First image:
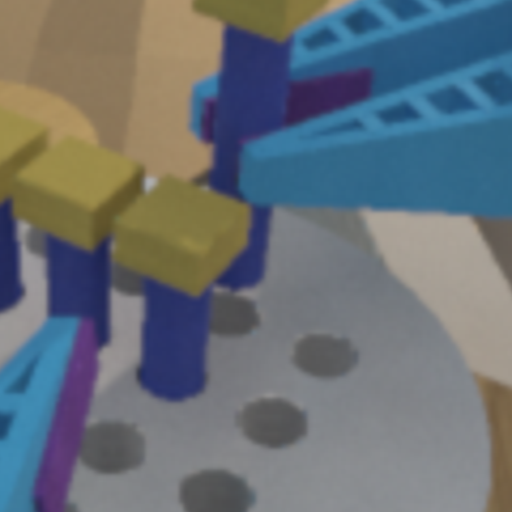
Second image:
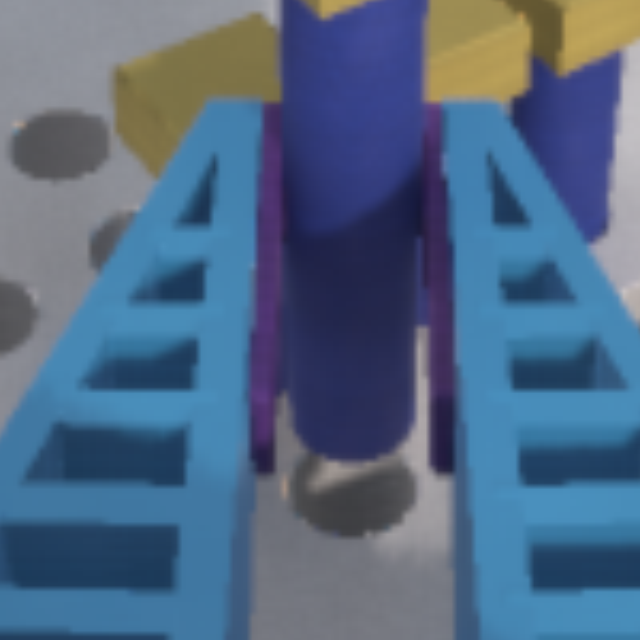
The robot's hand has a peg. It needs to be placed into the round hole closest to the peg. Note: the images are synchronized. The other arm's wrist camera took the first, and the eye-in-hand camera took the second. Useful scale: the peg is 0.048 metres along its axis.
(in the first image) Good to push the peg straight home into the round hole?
Yes. It's lined up and straight, so push it straight in.
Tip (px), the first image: (233, 270)
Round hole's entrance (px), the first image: (228, 313)
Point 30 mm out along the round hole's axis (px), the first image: (245, 138)
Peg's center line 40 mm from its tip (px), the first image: (260, 15)
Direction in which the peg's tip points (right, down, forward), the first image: [-0.15, 0.79, 0.60]
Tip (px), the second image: (352, 416)
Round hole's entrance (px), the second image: (352, 485)
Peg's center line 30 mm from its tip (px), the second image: (352, 82)
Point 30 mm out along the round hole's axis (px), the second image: (353, 179)
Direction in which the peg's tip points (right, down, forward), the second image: [0.00, 0.82, 0.58]
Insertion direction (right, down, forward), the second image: [-0.01, 0.82, 0.58]
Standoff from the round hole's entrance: 7.9 mm
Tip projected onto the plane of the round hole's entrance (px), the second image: (352, 487)
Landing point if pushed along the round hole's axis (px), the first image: (229, 313)
